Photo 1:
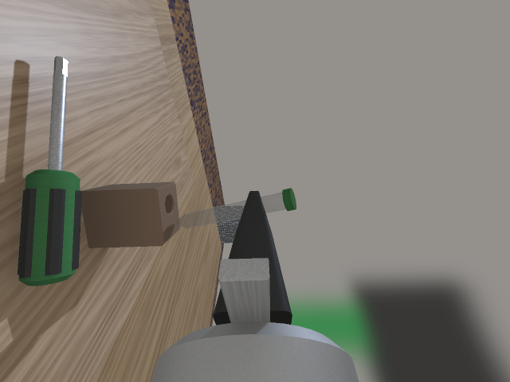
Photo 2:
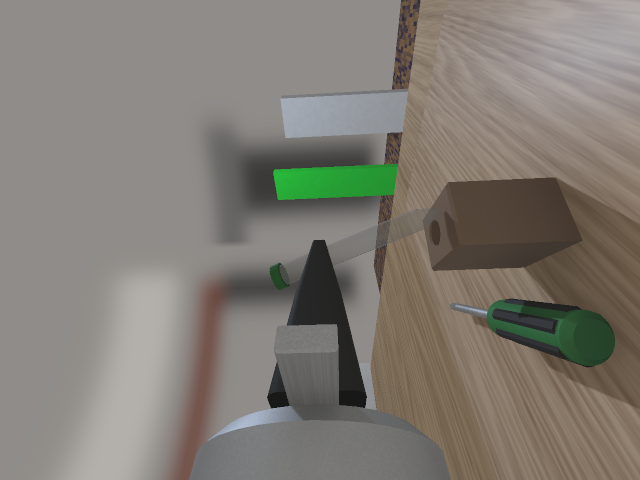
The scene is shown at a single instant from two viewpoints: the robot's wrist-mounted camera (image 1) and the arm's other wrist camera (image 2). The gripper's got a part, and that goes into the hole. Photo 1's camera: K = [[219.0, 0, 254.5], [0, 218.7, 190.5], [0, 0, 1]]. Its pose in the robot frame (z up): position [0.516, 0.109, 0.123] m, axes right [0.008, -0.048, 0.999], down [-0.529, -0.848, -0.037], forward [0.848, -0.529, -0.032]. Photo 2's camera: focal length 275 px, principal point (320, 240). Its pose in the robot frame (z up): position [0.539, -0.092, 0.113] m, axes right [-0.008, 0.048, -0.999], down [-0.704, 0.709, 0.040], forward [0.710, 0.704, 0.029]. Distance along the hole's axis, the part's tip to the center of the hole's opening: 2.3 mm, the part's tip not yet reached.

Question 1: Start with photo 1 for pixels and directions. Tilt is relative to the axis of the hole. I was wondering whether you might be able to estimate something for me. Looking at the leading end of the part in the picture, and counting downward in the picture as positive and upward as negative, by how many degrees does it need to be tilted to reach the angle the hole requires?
-9°

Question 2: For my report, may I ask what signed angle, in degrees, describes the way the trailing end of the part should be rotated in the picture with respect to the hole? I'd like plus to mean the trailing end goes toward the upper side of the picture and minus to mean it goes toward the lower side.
-9°

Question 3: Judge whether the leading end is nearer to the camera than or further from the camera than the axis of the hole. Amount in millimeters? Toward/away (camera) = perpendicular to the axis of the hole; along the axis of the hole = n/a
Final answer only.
9.3 mm further

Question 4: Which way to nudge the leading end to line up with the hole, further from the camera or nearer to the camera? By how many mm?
9.3 mm nearer

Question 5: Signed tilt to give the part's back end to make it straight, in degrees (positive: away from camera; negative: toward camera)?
+19°

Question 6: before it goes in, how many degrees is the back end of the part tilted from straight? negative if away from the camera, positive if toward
+19°

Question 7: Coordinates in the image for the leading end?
(177, 223)

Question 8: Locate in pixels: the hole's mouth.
(169, 204)

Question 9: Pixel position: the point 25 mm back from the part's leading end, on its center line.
(204, 217)

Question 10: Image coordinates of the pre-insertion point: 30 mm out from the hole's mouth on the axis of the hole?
(209, 203)

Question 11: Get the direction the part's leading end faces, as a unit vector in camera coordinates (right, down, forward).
[-0.91, 0.22, 0.34]

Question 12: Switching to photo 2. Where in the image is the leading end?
(439, 211)

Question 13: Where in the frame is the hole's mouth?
(434, 233)

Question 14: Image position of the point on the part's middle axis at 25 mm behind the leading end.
(392, 230)

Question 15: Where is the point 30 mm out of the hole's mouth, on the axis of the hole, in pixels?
(380, 235)

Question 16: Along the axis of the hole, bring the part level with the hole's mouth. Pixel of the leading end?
(443, 210)

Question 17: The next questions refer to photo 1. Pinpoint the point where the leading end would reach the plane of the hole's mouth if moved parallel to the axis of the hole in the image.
(174, 223)
